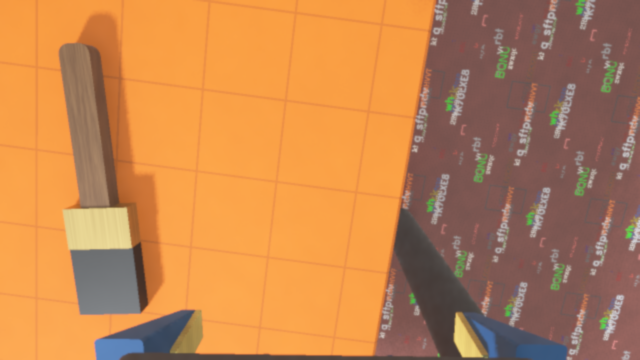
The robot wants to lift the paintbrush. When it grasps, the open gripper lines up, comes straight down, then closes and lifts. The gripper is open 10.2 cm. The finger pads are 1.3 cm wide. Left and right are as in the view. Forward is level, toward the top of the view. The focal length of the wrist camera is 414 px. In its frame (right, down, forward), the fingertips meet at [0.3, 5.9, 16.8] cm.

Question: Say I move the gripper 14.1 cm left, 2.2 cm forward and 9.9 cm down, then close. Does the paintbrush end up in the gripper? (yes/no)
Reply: yes

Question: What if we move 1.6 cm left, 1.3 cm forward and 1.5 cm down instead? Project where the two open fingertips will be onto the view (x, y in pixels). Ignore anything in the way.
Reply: [176, 278] and [409, 280]

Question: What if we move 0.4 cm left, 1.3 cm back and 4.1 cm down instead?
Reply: [221, 304] and [421, 307]

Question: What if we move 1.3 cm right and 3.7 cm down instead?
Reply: [250, 284] and [458, 286]
